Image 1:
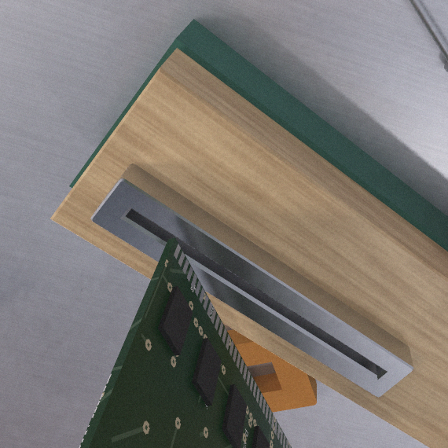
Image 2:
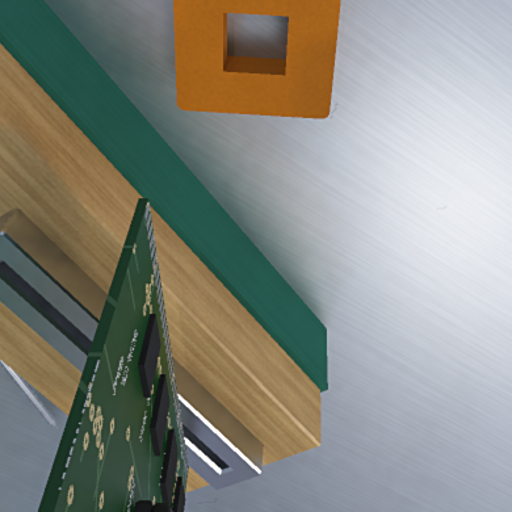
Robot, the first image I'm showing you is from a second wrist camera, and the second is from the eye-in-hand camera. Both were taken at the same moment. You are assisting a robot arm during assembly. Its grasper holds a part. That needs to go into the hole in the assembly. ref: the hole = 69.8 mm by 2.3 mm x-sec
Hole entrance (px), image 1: (264, 300)
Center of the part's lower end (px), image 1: (237, 355)
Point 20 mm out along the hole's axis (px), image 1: (255, 371)
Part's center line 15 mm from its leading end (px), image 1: (226, 412)
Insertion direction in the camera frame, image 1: [0.00, -0.45, 0.89]
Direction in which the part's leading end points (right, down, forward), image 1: [0.03, -0.48, 0.88]
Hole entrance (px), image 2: (123, 378)
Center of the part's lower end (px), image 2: (167, 349)
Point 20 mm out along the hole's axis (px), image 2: (95, 474)
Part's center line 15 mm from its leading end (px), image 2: (153, 419)
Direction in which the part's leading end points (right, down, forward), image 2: [0.03, -0.48, 0.88]
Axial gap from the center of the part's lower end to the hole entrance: 2 mm
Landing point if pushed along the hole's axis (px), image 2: (169, 340)
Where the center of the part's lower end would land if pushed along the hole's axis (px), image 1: (238, 348)
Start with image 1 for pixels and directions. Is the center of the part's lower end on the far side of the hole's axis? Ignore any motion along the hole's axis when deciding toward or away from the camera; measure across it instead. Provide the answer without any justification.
Yes
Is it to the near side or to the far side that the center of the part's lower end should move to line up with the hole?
Near side
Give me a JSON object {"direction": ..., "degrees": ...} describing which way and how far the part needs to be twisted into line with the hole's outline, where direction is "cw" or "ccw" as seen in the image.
{"direction": "ccw", "degrees": 31.8}
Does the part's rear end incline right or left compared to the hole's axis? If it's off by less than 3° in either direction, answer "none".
none
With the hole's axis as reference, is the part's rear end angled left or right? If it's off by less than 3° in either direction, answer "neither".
neither
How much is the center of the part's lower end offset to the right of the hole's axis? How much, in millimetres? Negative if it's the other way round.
-4
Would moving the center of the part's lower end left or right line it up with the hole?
Right
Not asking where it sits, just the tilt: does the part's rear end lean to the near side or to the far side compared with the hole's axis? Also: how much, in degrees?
Far side, 2.5°
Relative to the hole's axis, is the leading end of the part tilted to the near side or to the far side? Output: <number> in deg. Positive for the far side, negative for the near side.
-2.5
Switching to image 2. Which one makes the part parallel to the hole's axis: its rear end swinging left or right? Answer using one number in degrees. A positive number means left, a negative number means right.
1.4
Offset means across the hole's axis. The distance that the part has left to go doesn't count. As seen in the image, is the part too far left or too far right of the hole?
Too far right
